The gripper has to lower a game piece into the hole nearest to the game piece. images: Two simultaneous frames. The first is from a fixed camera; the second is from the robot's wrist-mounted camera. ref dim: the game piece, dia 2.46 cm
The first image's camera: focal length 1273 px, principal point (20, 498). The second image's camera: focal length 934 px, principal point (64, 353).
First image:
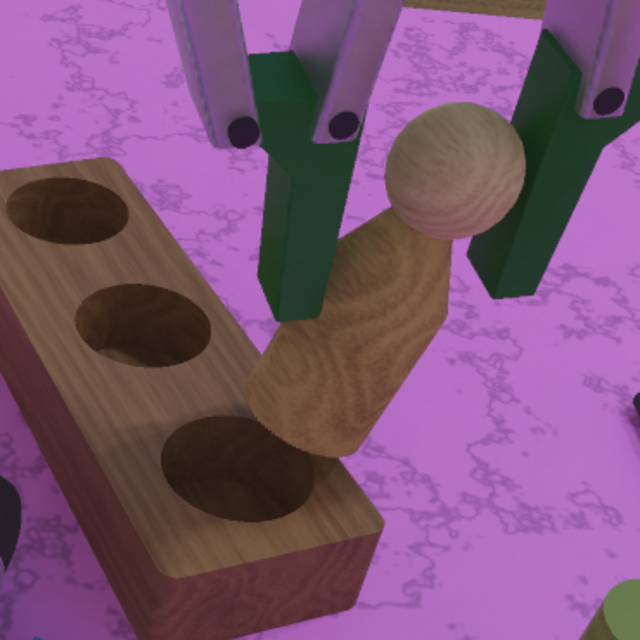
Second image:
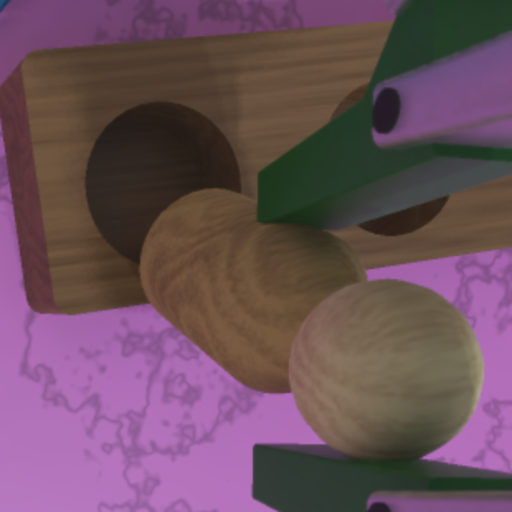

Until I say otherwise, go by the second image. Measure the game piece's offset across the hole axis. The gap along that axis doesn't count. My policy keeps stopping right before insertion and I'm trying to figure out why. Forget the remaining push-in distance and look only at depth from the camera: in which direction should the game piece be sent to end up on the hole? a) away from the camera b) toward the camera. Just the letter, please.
b
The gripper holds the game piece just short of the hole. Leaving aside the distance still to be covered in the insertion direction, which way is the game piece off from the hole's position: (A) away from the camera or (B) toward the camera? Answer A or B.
A
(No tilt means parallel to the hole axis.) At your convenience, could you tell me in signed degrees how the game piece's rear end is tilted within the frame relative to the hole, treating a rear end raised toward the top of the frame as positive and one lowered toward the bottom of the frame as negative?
-17°
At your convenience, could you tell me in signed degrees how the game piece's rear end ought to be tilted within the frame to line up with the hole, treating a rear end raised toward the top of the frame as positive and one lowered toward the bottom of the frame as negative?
+17°
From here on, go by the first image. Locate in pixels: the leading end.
(302, 415)
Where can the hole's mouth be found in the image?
(237, 466)
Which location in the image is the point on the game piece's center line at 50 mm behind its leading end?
(443, 188)
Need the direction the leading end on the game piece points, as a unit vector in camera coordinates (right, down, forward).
[-0.34, 0.72, 0.61]
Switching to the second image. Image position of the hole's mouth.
(164, 185)
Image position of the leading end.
(206, 259)
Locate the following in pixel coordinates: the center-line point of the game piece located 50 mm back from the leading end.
(368, 361)
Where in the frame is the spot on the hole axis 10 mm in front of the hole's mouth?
(186, 178)
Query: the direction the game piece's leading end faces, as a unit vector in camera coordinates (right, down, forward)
[-0.26, -0.34, 0.90]
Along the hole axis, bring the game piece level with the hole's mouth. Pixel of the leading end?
(190, 261)
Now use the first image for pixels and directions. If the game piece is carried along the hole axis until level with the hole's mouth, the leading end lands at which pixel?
(294, 442)
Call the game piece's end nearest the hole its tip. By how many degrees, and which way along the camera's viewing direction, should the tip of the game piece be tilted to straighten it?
9° away from the camera
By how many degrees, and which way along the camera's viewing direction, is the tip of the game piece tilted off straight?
9° toward the camera
